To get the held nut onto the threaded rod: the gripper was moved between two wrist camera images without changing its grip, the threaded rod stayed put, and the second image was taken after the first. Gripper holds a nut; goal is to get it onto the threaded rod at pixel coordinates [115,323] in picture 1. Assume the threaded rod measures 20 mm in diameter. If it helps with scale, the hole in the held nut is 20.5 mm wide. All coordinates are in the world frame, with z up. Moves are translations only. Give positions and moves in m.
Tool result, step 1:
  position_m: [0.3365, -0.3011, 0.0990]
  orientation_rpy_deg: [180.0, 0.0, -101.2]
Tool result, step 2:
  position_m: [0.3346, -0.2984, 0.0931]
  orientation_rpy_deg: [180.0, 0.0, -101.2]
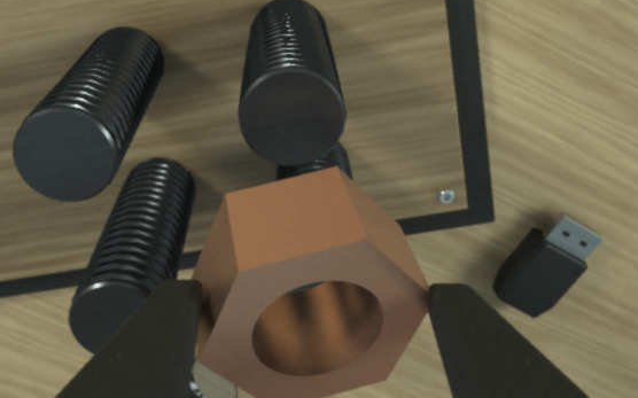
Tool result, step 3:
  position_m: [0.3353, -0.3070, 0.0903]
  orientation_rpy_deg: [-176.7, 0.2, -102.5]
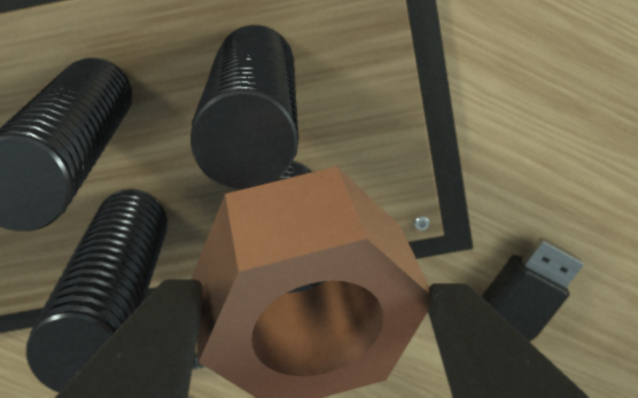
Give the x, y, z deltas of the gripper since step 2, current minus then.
[0.0007, -0.0086, -0.0028]
